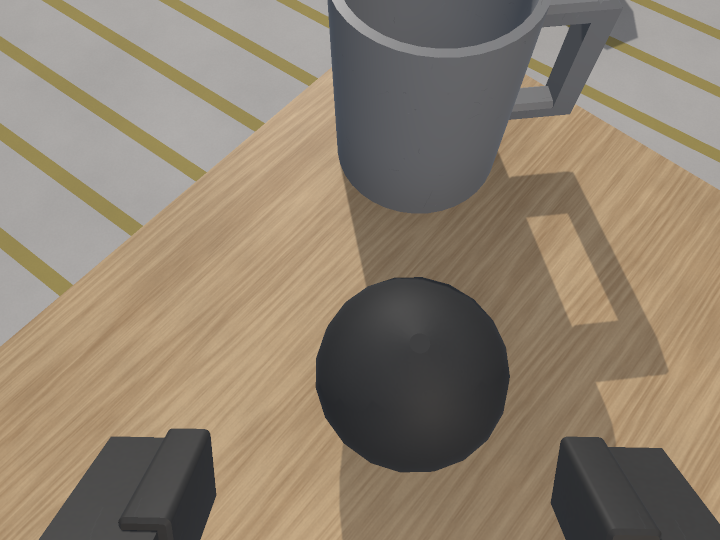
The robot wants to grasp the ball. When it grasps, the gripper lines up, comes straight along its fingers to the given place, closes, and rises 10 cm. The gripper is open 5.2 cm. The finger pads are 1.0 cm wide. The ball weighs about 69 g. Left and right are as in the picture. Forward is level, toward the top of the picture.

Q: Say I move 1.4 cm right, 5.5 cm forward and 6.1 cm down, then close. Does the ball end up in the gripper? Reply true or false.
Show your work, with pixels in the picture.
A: Open fingertips: [332, 289] and [509, 293]
Their height above the table: 5.3 cm
Way in: clear.
The fingers overlap it by 1.5 cm from their tips.
They meet a corner or a slope.
That's too steep for friction to hold.
Answer: false
